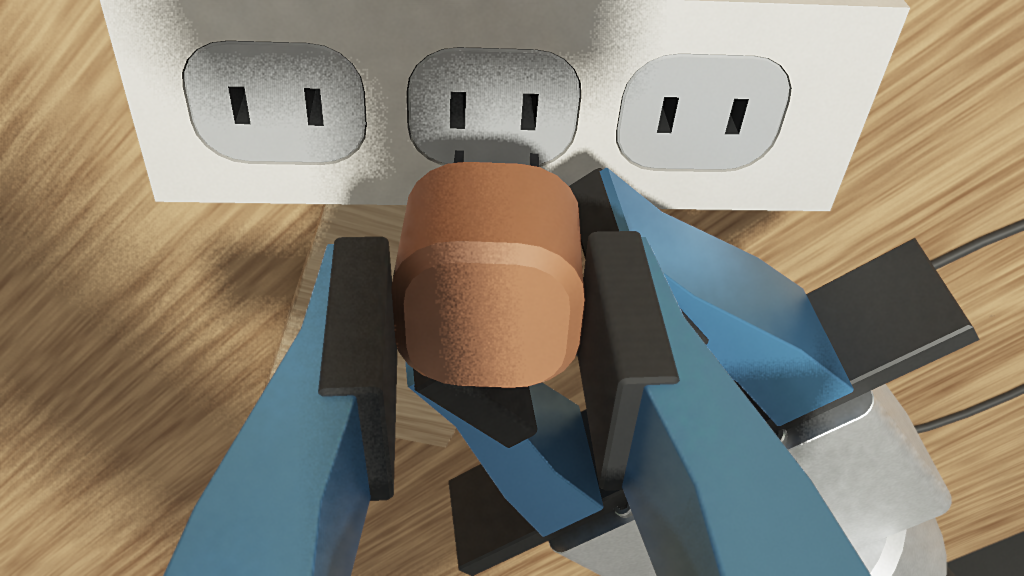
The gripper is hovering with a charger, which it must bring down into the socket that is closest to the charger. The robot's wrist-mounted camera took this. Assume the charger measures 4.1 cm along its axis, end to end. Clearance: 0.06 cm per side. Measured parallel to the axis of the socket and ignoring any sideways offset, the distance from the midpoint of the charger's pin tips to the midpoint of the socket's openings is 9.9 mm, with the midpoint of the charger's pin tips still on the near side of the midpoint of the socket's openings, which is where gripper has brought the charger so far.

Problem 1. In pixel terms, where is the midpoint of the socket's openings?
(493, 111)
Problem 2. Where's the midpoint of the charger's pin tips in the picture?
(496, 166)
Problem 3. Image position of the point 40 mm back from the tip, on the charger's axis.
(486, 324)
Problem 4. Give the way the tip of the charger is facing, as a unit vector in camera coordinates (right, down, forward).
[0.02, -0.65, 0.76]
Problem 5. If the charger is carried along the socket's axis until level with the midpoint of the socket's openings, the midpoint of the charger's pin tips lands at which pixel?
(494, 134)
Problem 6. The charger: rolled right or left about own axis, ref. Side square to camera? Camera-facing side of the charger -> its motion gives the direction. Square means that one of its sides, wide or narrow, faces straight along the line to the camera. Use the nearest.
left
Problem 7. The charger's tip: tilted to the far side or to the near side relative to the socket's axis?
far side
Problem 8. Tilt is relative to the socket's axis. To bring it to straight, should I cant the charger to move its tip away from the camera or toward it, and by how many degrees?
Tip toward the camera, 3°
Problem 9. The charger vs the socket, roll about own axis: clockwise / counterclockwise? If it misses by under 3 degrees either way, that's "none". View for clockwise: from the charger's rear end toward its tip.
none
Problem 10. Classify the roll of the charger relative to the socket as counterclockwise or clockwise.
counterclockwise
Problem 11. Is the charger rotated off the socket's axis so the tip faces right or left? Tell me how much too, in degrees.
right, 4 degrees
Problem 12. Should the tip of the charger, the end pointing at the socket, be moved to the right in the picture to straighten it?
No
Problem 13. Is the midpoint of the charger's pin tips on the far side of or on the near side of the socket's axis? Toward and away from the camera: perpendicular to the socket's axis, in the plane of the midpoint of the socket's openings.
far side
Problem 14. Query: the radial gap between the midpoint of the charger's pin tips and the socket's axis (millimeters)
4.7 mm
